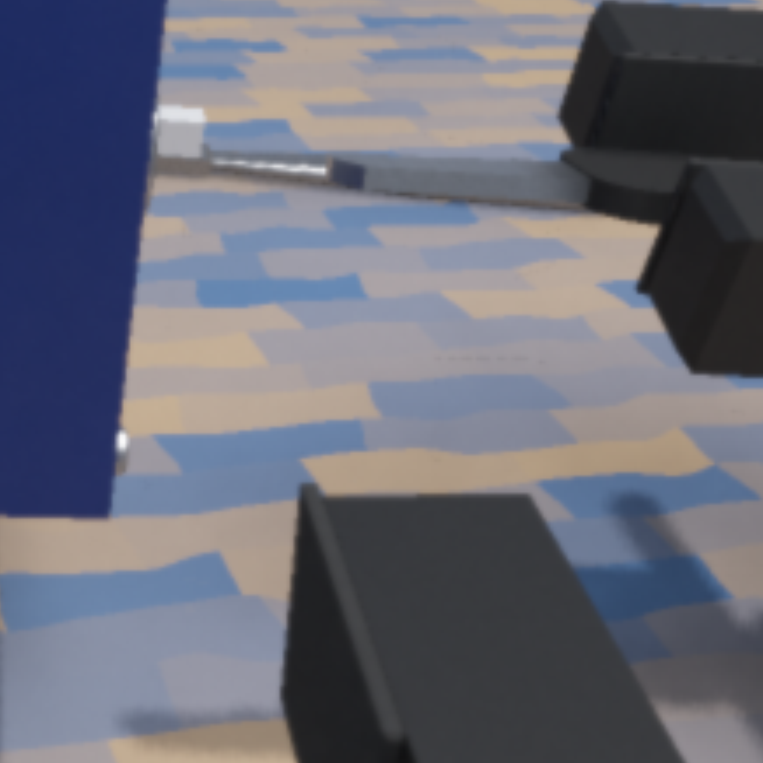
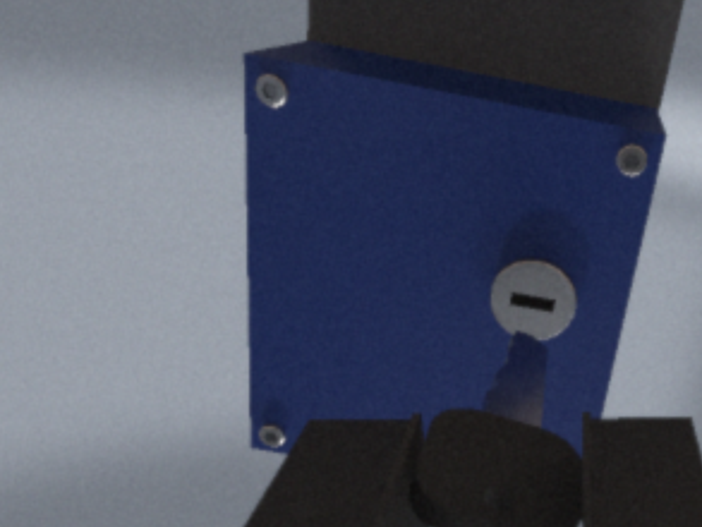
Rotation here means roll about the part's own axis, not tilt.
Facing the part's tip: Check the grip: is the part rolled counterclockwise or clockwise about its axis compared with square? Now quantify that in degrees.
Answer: 20° counterclockwise

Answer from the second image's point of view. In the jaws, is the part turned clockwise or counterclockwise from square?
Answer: Clockwise
